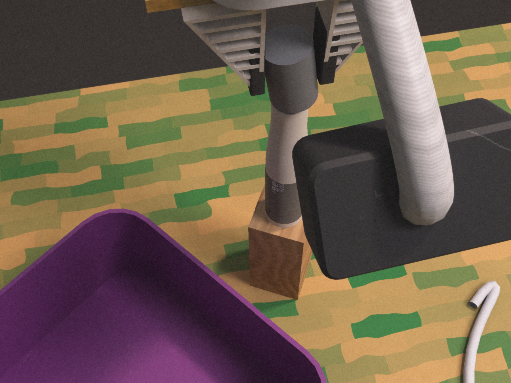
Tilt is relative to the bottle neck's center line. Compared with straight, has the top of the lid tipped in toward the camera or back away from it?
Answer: It has tipped 3 degrees in toward the camera.

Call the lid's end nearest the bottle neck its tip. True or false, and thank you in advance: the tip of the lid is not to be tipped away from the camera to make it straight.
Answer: True

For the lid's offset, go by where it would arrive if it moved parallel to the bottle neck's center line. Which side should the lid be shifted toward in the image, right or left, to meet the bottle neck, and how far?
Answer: Left, 1.4 mm

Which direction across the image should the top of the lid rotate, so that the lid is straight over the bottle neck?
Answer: Right

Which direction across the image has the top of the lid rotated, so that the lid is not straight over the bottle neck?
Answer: Left

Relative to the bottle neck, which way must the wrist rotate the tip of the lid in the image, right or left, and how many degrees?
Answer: Left, 7 degrees
